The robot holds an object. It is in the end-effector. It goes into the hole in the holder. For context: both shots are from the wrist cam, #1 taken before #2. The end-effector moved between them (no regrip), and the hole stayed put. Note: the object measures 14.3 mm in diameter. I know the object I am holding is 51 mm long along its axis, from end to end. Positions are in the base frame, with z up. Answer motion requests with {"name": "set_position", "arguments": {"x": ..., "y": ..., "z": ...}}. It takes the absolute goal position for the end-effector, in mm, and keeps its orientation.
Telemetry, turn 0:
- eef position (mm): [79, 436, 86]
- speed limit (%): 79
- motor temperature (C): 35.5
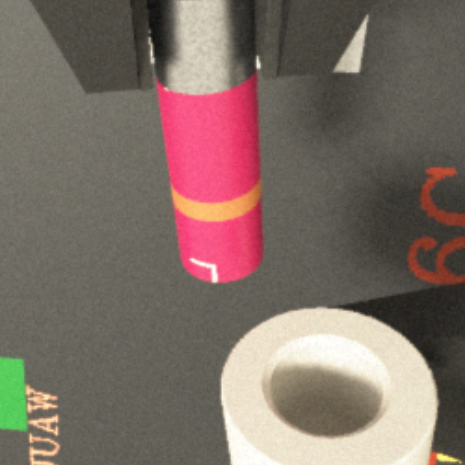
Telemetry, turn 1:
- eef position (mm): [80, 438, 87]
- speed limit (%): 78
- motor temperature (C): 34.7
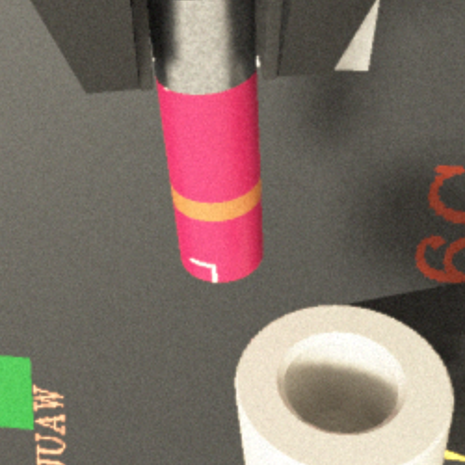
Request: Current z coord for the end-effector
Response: 87 mm
